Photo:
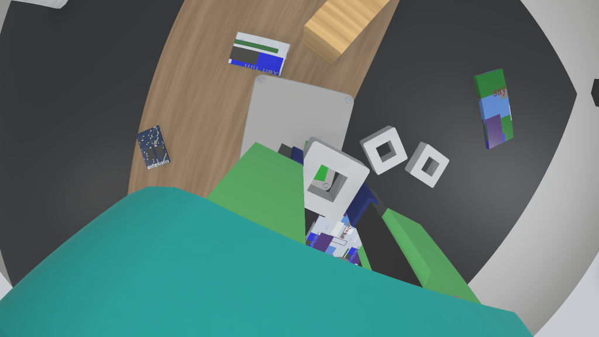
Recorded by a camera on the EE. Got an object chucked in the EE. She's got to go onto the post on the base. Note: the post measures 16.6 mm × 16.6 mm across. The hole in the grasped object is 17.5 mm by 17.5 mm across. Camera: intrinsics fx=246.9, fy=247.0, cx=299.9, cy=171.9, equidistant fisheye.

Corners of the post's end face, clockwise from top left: (309, 158), (328, 162), (323, 179), (305, 175)
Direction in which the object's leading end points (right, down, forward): [-0.05, -0.30, 0.95]
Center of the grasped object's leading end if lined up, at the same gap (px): (318, 176)
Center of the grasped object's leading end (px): (323, 175)
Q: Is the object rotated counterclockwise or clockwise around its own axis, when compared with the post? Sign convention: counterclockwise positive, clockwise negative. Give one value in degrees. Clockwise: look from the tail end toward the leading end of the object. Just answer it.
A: -14
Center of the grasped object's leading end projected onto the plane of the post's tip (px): (321, 167)
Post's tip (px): (316, 169)
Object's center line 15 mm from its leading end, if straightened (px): (325, 183)
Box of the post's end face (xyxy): [305, 158, 328, 179]
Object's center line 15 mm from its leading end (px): (327, 183)
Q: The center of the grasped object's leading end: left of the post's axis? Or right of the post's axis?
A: Right
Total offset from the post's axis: 3.4 mm
